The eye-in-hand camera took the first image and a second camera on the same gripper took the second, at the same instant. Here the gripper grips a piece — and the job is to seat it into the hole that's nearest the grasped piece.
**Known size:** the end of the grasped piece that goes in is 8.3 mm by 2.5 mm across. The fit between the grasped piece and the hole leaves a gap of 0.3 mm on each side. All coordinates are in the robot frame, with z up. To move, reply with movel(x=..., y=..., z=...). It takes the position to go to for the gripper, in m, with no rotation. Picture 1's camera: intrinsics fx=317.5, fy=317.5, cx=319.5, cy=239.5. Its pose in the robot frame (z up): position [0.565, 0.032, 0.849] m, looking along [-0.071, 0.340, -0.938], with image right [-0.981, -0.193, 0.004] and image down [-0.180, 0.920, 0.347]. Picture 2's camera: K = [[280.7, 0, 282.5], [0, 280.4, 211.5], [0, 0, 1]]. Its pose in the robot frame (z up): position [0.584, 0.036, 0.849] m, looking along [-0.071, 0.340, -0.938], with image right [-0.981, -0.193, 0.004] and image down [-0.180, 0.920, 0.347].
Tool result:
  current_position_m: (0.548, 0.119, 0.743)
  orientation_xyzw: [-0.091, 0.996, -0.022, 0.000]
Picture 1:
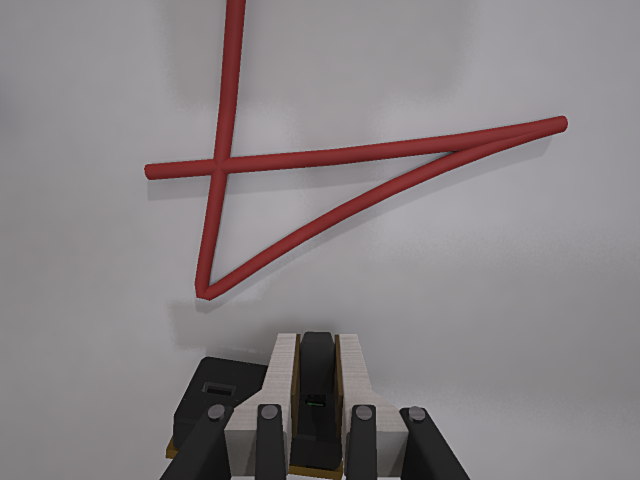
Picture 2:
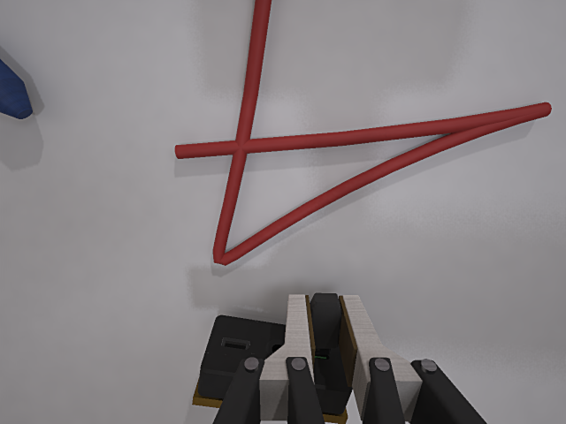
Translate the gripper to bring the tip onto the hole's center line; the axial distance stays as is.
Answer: movel(x=0.548, y=0.119, z=0.743)

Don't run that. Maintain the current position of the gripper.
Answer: movel(x=0.548, y=0.119, z=0.743)
